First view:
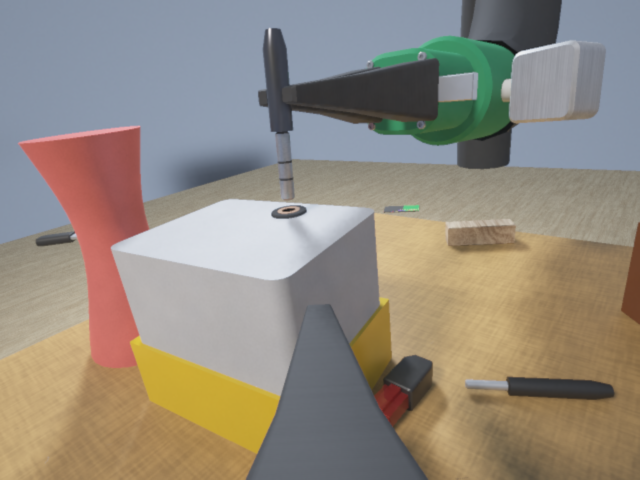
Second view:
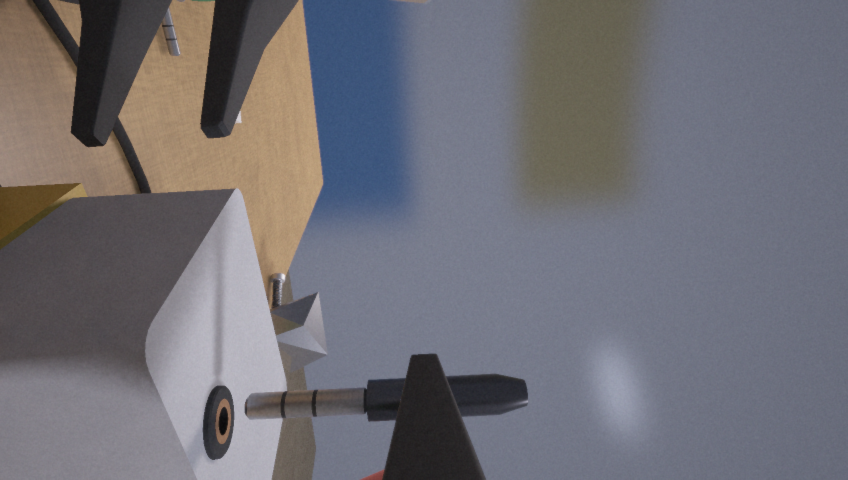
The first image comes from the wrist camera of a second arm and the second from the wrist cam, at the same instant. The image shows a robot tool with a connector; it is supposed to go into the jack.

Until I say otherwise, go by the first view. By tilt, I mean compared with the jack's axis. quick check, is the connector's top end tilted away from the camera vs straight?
yes

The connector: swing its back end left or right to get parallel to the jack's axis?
left

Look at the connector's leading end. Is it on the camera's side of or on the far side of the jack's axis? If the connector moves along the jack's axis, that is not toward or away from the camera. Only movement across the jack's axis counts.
camera's side

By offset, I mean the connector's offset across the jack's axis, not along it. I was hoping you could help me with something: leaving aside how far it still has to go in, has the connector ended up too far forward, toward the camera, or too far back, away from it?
forward
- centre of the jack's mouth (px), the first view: [288, 210]
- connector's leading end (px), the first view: [288, 199]
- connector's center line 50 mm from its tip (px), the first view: [277, 81]
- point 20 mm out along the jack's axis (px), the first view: [282, 167]
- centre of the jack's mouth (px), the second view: [223, 421]
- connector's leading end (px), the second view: [247, 406]
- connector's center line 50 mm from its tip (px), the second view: [448, 396]
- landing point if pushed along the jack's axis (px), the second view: [223, 408]
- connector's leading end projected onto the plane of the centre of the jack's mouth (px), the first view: [289, 211]
